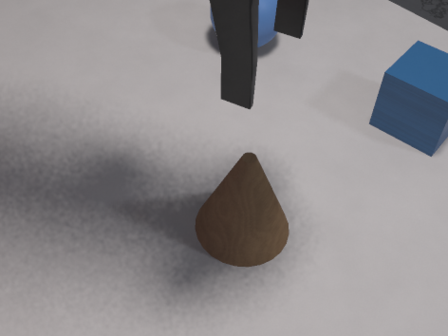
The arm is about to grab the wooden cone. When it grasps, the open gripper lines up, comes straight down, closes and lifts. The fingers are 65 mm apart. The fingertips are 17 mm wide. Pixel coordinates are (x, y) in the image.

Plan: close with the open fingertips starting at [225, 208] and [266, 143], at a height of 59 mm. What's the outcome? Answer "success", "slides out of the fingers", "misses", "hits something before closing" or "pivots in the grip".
success
